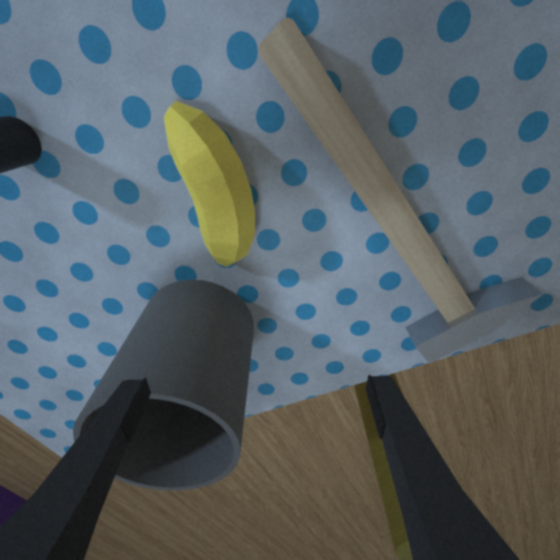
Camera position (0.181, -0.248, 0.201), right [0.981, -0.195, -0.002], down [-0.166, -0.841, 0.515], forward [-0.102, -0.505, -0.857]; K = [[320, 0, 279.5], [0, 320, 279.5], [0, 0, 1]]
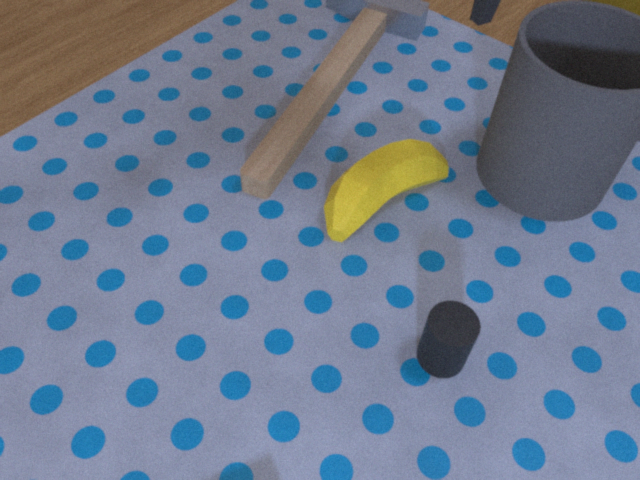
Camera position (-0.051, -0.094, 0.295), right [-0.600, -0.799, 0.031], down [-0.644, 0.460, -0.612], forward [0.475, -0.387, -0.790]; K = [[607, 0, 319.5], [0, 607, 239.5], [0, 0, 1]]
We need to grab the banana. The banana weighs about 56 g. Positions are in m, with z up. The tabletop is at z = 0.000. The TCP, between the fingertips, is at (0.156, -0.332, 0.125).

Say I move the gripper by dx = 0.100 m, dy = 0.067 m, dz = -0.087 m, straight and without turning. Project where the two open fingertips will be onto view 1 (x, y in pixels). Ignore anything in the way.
(370, 96) and (542, 92)

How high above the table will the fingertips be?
0.038 m

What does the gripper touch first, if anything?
Nothing

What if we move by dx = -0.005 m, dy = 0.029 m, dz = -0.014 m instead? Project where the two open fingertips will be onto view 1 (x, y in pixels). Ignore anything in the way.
(116, 297) and (337, 293)

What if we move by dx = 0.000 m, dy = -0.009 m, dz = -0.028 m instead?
(179, 348) and (353, 345)
